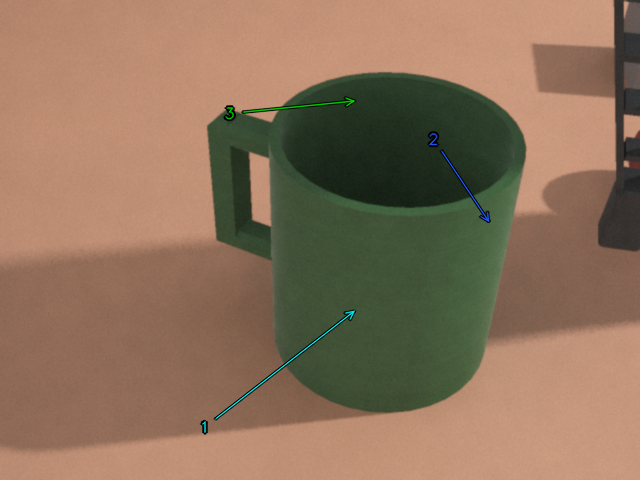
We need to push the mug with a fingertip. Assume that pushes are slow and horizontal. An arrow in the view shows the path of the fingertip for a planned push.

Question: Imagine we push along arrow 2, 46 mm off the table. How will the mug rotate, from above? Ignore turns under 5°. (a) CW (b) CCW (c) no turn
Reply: a
